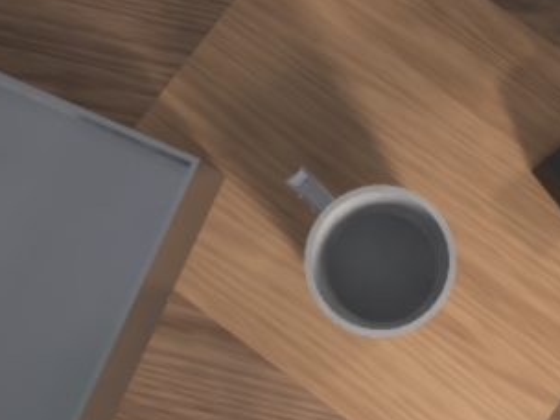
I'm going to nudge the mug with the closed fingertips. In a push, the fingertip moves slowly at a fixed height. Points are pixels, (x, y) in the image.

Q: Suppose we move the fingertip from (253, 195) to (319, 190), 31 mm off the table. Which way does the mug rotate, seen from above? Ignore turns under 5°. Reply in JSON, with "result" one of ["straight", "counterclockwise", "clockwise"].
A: {"result": "clockwise"}
